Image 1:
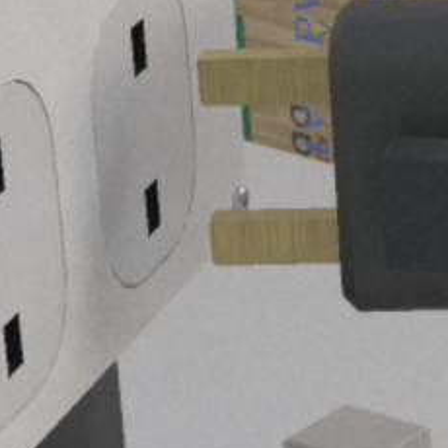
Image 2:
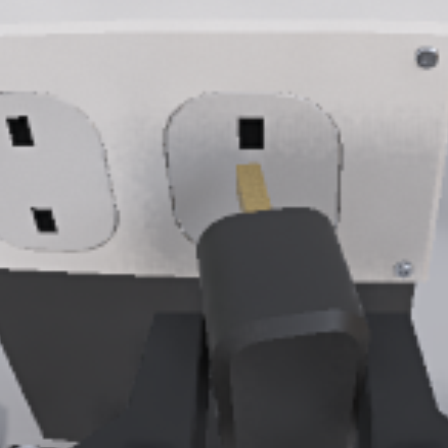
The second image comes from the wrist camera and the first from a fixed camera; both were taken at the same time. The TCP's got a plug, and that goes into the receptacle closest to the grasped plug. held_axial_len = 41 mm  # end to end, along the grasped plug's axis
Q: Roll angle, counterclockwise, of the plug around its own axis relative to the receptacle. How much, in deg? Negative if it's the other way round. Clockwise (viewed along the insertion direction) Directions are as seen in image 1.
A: -1
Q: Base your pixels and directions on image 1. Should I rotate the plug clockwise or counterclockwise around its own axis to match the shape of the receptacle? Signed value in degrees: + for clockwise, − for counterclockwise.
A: -1
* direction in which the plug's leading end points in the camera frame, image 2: [-0.18, -0.61, 0.77]
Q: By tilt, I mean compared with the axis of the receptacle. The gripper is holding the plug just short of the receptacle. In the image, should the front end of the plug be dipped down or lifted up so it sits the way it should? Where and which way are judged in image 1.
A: up
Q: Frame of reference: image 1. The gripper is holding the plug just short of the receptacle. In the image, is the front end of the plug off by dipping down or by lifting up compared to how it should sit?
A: down
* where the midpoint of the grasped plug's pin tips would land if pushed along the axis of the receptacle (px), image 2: [253, 196]
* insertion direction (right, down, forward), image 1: [-0.99, -0.07, 0.12]
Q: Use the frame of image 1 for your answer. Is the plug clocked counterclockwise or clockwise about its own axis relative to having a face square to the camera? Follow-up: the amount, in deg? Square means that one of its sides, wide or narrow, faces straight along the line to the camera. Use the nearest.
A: 20° counterclockwise
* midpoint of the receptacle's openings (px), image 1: [145, 128]
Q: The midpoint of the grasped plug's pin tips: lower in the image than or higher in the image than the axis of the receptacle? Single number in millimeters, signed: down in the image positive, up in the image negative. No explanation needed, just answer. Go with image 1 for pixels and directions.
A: 3.3
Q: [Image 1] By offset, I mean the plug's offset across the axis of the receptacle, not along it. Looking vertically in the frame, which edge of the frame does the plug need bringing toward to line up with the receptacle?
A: The top edge
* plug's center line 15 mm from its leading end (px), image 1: [324, 156]
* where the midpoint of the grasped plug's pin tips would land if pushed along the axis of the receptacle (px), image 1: [147, 154]
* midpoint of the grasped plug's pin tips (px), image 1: [205, 158]
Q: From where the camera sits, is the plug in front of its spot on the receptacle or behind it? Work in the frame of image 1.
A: behind
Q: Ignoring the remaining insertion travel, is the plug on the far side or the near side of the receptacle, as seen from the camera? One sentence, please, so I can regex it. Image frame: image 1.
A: It is on the far side.
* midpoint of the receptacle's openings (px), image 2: [253, 182]
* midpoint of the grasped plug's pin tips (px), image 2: [249, 225]
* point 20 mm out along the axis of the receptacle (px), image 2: [243, 259]
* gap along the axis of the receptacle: 7.9 mm
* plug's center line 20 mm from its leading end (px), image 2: [268, 307]
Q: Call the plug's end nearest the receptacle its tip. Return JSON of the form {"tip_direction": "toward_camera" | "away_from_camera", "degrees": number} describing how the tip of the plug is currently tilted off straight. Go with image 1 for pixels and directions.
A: {"tip_direction": "toward_camera", "degrees": 12}
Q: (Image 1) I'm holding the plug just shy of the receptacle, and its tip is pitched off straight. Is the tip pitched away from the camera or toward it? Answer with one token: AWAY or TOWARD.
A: TOWARD
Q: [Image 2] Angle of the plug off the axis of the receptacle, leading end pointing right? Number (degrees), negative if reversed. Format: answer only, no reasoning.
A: -13
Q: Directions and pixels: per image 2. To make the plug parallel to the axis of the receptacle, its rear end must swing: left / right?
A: left
